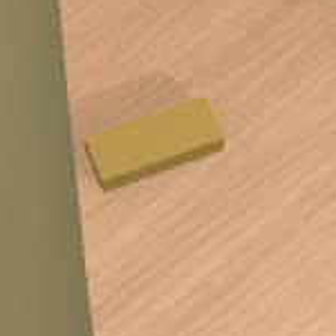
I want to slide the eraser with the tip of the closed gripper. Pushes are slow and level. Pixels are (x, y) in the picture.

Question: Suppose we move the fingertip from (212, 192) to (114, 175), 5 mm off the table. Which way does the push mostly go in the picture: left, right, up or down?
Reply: left

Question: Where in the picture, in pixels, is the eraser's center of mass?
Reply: (154, 143)

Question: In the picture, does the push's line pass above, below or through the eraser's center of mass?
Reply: Below it

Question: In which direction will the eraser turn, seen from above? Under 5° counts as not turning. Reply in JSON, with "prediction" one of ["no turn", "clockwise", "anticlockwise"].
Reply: {"prediction": "clockwise"}
